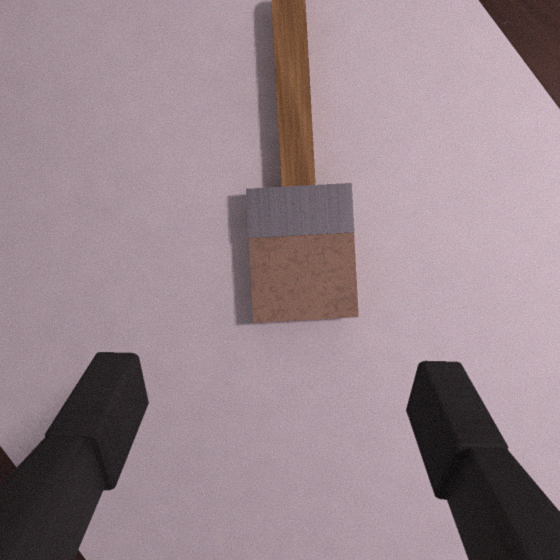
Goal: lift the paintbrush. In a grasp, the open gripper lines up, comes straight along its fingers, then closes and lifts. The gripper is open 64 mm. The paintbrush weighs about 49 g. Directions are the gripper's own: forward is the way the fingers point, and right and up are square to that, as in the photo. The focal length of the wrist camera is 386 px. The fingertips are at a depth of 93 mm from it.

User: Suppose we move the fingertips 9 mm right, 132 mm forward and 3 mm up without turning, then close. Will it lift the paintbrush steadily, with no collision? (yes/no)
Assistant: yes

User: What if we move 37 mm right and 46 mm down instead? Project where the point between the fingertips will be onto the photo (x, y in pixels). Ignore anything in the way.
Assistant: [398, 497]

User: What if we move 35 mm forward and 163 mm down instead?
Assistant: [273, 558]

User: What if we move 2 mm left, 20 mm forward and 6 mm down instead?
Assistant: [272, 348]

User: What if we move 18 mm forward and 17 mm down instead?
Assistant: [277, 381]

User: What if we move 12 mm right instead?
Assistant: [328, 384]

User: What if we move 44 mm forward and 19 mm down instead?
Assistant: [279, 331]

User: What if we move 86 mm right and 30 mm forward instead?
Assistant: [557, 318]
